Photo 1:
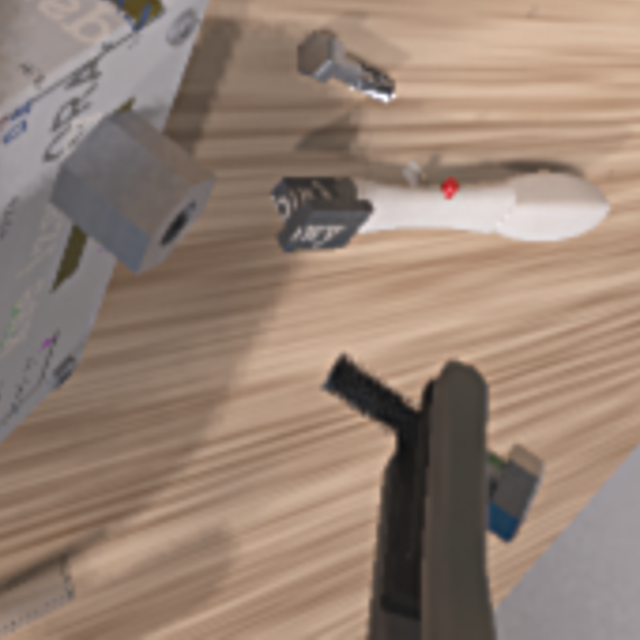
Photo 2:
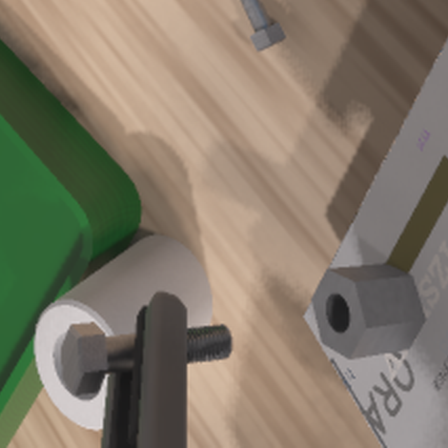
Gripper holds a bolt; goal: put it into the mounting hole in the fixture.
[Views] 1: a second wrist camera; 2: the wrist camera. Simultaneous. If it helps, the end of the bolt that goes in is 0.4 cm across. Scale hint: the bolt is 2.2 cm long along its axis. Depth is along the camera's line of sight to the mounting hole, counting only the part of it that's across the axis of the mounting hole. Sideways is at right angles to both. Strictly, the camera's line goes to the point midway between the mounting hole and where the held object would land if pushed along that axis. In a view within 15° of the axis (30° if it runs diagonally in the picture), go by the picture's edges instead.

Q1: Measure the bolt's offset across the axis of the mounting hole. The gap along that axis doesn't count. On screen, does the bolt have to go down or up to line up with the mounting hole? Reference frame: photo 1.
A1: Up
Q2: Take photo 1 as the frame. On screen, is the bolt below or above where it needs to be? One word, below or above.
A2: below
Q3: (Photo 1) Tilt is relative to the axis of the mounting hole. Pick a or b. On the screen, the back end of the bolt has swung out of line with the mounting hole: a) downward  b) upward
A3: b
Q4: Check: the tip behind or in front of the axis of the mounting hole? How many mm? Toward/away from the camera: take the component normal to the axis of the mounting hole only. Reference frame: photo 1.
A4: 1 mm in front
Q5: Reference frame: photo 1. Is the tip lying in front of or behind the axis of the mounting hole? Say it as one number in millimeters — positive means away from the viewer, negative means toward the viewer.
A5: -1
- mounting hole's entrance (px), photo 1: [178, 224]
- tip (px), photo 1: [331, 370]
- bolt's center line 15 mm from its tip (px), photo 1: [467, 461]
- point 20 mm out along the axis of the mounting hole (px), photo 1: [332, 348]
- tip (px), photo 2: [225, 341]
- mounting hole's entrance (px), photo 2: [337, 312]
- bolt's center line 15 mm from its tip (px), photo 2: [120, 353]
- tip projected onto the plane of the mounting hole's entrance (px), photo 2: [344, 324]
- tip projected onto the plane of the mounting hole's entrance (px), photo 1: [166, 234]
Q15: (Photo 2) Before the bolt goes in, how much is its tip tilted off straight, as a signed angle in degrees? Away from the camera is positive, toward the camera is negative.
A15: -4°
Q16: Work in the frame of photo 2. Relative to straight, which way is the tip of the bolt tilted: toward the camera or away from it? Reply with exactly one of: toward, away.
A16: toward
